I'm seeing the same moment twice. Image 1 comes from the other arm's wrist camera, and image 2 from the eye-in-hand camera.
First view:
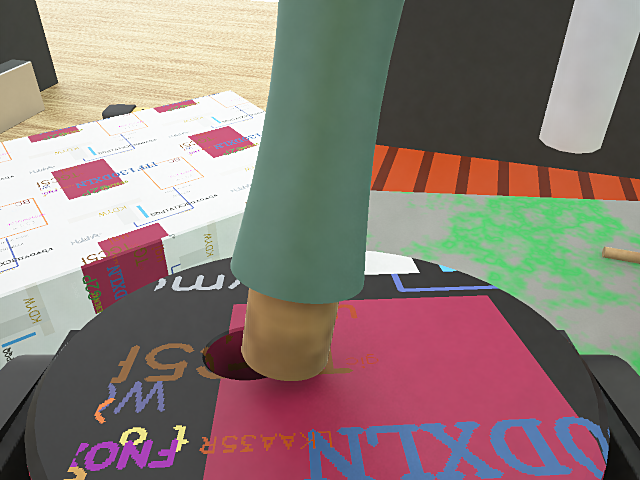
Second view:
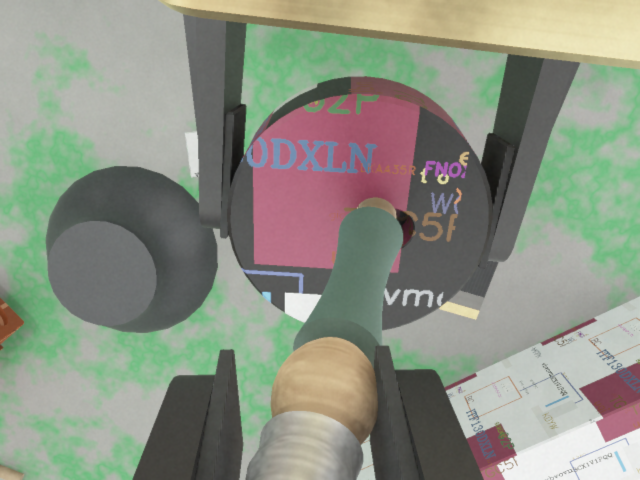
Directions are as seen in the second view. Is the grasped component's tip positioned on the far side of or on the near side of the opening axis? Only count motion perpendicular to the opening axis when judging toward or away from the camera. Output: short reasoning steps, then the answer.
The second view: tip at (376, 215), opening at (390, 230)
The first view: tip at (284, 356), opening at (251, 350)
Let g be the gap along the axis, d the offset away from the second view's camera, and s the offset to the right in the second view
s ≈ -2.3 mm
In the second view it looks -3.0 mm out along the axis: 0.46 g + 0.89 d + 0.02 s = -3.0
In the first view it looks -0.7 mm out along the axis: 0.84 g + 0.54 d - 0.07 s = -0.7
Solving: g = 1.7 mm, d = -4.2 mm
So: near side
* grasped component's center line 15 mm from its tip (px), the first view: (310, 192)
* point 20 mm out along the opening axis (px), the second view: (399, 287)
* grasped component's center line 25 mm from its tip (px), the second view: (355, 289)
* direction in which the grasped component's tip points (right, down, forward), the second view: [0.21, -0.47, 0.86]
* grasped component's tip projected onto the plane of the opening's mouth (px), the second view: (375, 211)
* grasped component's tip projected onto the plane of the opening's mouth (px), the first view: (285, 372)
